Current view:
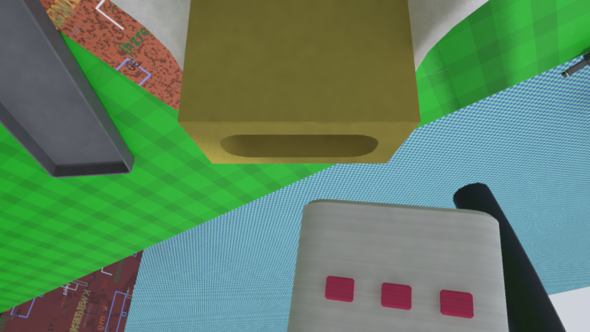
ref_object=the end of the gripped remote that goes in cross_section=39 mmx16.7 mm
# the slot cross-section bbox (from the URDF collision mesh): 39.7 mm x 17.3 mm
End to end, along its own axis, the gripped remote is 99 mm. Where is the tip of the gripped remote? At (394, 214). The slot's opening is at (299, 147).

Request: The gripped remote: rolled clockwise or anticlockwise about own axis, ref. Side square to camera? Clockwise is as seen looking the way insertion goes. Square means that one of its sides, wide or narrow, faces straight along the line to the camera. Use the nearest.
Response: Clockwise

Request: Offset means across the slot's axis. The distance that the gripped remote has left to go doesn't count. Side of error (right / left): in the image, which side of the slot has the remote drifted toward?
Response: Right

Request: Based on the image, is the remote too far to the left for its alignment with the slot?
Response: No

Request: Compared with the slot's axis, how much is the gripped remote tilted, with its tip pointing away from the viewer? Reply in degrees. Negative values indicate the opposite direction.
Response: 7

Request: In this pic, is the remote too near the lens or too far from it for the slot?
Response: Too near

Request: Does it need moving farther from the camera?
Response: Yes.

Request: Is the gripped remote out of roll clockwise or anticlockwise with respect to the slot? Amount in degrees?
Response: Anticlockwise, 10°

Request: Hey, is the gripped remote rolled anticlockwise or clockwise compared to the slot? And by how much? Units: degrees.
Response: Anticlockwise, 10°

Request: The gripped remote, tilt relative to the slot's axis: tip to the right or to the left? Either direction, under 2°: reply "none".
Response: Right

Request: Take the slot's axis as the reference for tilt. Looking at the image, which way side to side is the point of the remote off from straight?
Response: Right

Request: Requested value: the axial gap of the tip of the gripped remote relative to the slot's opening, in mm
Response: 18.6 mm

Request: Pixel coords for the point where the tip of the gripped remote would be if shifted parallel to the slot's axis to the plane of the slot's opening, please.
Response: (387, 133)

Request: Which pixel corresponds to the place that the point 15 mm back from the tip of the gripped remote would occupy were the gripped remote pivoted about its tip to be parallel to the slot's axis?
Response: (400, 288)

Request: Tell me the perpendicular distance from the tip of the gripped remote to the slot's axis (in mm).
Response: 22.5 mm
